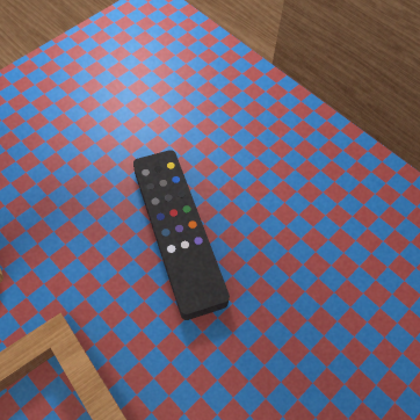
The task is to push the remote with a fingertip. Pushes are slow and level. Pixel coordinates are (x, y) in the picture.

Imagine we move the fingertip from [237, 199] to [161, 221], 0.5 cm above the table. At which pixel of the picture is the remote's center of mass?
[178, 228]

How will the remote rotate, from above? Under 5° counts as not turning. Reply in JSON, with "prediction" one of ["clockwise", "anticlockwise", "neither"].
{"prediction": "anticlockwise"}
